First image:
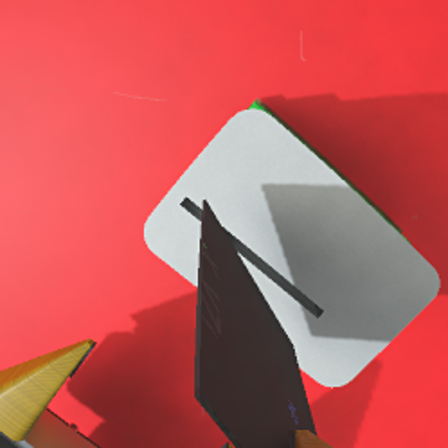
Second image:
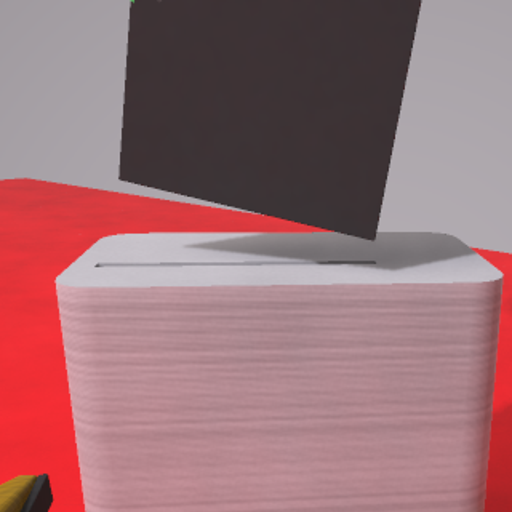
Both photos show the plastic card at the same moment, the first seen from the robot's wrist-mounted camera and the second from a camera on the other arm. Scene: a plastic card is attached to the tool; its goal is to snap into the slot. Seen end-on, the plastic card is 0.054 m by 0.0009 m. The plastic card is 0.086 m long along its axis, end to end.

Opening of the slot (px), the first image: (253, 258)
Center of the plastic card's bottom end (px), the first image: (251, 277)
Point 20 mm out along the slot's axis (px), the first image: (251, 277)
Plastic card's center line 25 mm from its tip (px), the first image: (257, 320)
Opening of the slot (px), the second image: (239, 263)
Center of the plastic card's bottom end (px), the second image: (243, 209)
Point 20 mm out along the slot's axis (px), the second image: (234, 162)
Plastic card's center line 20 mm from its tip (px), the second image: (256, 103)
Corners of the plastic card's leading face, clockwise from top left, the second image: (124, 181), (127, 181), (368, 238), (366, 239)
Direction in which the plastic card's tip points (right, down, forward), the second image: [-0.19, 0.91, 0.36]
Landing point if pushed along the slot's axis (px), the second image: (245, 266)
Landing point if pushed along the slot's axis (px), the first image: (252, 266)
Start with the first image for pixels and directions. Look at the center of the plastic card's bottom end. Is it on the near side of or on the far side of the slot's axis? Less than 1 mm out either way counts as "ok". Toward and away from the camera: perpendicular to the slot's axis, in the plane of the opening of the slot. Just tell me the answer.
Far side
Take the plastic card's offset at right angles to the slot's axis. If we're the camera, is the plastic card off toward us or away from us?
away from us
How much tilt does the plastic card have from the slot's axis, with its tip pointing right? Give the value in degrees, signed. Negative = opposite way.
-7
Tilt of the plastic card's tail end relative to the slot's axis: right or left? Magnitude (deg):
7 degrees right
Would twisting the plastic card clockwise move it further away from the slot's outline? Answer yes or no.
Yes
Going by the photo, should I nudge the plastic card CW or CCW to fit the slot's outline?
Nudge it 21° CCW.
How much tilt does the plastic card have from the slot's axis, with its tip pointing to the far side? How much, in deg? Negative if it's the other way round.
-7
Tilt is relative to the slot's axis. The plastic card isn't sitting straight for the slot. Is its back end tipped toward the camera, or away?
Away
